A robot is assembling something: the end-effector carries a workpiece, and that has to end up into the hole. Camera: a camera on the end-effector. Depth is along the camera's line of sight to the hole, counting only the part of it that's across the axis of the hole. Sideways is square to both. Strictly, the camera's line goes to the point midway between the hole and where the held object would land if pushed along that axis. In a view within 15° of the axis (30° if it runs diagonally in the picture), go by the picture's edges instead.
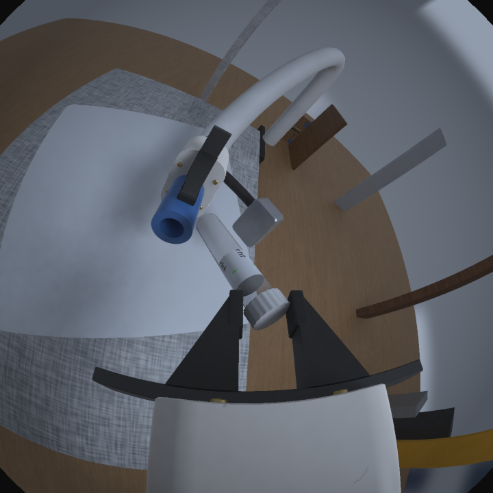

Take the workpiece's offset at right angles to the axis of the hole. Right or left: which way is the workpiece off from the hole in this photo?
It's off to the right.
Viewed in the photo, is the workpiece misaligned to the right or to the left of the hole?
Right
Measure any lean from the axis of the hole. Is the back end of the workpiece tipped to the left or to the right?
right
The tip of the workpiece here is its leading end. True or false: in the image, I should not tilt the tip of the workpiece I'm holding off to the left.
True
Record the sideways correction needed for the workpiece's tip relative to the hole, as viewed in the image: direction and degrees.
Right, 27°
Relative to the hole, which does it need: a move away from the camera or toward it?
away
